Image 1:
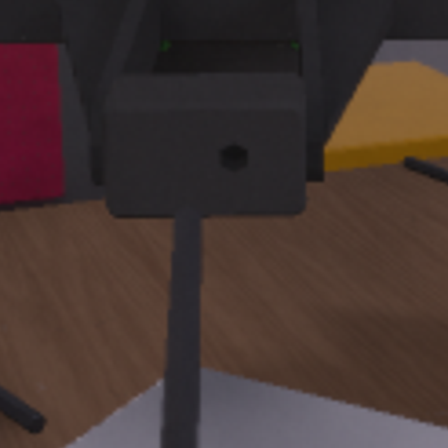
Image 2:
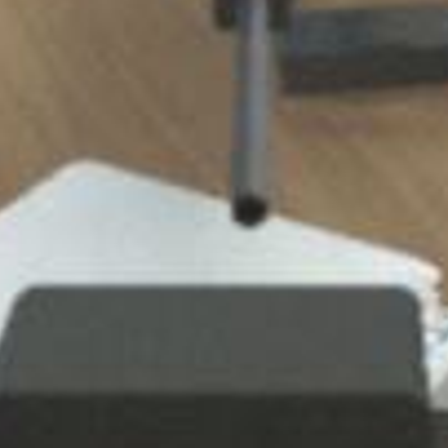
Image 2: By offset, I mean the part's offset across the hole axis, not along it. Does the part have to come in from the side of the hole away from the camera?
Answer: No

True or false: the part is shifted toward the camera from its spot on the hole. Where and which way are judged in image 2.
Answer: True

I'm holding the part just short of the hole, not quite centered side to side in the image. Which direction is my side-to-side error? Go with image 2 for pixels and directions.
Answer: Rightward.

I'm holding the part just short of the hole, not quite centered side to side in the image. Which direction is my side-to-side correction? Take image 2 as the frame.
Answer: Leftward.

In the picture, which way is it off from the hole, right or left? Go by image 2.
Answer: right

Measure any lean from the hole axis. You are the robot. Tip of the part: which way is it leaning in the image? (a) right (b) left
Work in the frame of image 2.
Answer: a

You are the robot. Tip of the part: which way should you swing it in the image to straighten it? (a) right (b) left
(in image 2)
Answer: b
